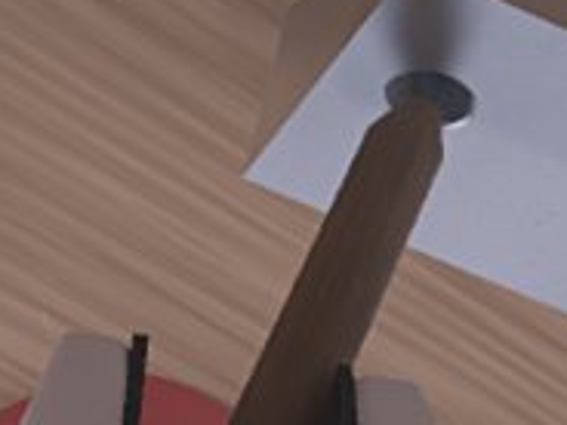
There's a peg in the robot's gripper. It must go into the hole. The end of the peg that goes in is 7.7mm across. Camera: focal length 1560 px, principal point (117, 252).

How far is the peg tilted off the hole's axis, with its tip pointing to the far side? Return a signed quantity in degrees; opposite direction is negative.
1

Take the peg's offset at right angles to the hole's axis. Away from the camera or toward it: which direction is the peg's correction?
Away from the camera.

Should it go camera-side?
No.

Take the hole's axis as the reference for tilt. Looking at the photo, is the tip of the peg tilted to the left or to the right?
To the right.

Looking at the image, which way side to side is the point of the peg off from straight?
Right

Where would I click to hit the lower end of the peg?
(420, 110)

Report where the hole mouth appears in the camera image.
(428, 101)

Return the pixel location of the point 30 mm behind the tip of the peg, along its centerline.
(305, 364)

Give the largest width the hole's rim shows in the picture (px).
90 px

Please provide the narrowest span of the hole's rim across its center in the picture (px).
55 px

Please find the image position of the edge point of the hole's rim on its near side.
(434, 73)

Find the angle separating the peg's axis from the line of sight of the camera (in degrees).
52 degrees

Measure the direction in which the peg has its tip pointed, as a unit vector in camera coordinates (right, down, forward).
[0.42, -0.77, 0.47]

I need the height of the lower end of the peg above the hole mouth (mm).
2.1 mm

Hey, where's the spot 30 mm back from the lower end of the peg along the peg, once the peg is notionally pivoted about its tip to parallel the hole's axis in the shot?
(364, 383)

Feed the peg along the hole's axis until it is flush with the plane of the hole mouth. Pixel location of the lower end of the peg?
(424, 93)

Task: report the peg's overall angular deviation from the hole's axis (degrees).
10 degrees
